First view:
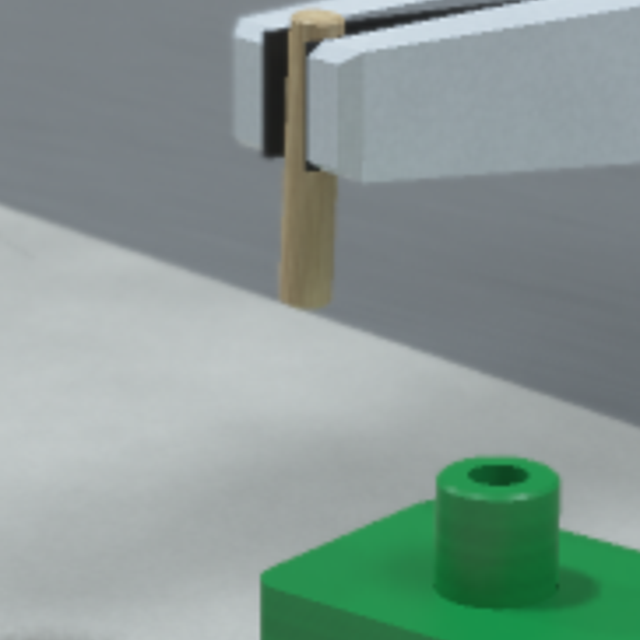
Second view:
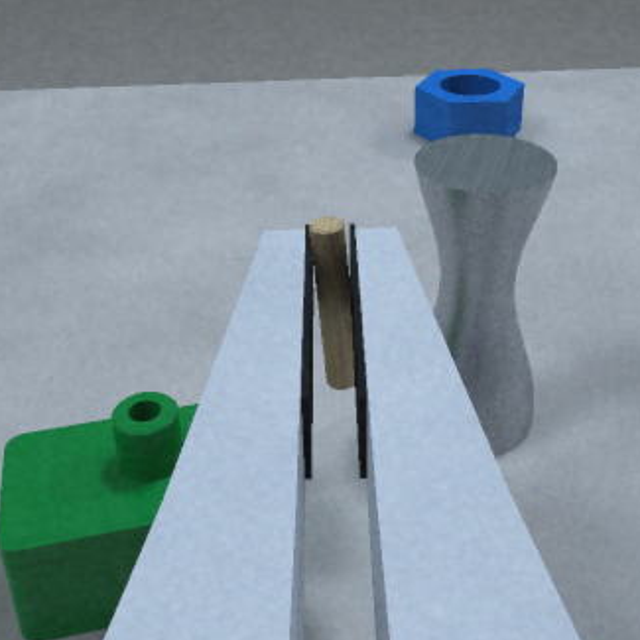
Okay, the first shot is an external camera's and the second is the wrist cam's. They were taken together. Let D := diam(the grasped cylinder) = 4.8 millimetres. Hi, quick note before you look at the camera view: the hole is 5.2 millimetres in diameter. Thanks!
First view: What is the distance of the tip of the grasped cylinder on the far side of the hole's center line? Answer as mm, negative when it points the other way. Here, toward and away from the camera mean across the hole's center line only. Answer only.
26.3
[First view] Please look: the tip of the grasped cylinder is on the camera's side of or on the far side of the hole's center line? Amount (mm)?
far side, 26.3 mm
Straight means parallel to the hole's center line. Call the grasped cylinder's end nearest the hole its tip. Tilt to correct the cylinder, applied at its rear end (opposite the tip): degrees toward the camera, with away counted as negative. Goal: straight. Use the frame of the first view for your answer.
-3.2°
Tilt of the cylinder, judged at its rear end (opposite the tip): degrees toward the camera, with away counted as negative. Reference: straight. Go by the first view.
3.2°
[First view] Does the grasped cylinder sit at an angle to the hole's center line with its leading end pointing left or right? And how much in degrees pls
left, 2.2°
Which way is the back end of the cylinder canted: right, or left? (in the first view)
It's canted right.
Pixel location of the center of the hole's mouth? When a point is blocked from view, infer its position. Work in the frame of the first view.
(498, 475)
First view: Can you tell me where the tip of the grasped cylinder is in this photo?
(305, 302)
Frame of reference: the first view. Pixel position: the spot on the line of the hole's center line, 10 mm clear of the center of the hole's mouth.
(500, 361)
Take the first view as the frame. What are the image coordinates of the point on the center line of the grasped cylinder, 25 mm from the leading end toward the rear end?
(316, 37)
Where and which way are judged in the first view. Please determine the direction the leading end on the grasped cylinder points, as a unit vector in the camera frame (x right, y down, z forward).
[-0.08, 0.95, 0.30]
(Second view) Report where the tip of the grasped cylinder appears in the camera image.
(342, 381)
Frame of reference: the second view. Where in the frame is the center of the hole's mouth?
(144, 411)
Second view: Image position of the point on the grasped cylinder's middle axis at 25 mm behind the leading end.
(327, 236)
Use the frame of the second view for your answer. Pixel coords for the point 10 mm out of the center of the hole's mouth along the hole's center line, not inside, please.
(136, 359)
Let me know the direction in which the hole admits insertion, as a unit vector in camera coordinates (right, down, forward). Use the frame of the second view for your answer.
[0.02, 0.88, 0.48]
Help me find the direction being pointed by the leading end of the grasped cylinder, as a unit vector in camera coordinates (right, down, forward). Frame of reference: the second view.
[0.08, 0.87, 0.48]
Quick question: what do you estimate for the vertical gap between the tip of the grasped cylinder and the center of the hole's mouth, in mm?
7.3 mm
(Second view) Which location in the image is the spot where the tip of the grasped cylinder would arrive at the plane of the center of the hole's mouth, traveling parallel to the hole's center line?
(343, 419)
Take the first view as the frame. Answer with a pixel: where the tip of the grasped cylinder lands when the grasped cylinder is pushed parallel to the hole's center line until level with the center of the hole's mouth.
(305, 377)
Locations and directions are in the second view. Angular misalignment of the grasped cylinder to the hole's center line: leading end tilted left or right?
right
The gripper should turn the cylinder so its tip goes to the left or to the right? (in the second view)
So the tip goes to the left.
